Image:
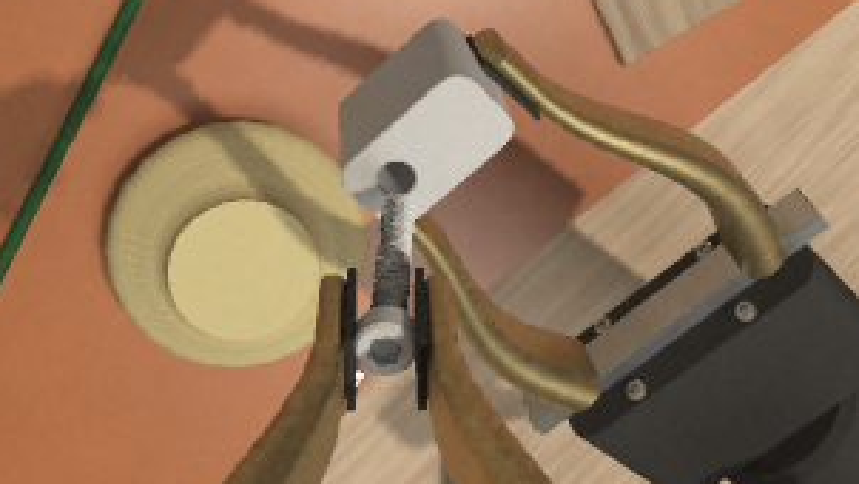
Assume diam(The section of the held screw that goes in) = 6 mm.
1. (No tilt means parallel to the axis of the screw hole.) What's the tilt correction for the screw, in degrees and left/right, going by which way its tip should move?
6° left
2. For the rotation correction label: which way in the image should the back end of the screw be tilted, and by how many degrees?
Right, 6°
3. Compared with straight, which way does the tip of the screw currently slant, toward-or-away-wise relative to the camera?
Away from the camera
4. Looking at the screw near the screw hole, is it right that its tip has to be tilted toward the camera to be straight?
Yes
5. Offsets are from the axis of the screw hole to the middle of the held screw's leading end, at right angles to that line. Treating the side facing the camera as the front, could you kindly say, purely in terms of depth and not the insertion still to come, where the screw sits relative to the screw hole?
Behind it
